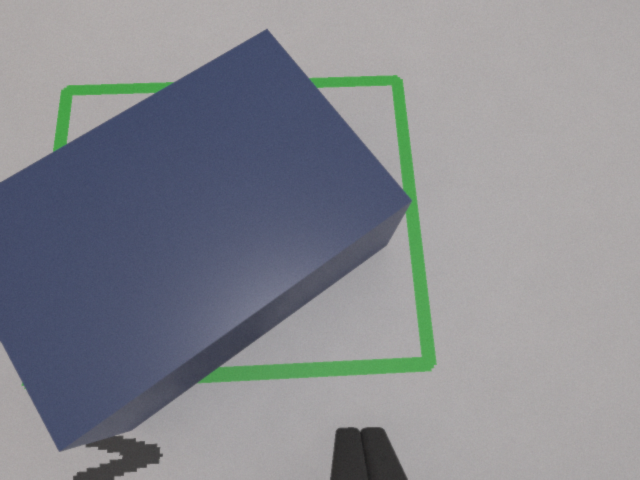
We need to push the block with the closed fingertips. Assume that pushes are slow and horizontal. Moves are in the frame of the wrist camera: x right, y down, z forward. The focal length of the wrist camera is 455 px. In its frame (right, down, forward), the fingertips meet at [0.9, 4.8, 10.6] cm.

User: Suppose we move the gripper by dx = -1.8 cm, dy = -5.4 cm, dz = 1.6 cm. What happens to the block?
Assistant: It slides, and turns counterclockwise by about 30° (seen from above).

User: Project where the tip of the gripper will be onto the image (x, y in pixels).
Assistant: [287, 214]

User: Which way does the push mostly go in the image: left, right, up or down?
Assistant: up

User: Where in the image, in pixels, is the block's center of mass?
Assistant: [197, 234]

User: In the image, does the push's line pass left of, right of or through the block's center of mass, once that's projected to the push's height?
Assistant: Right of it
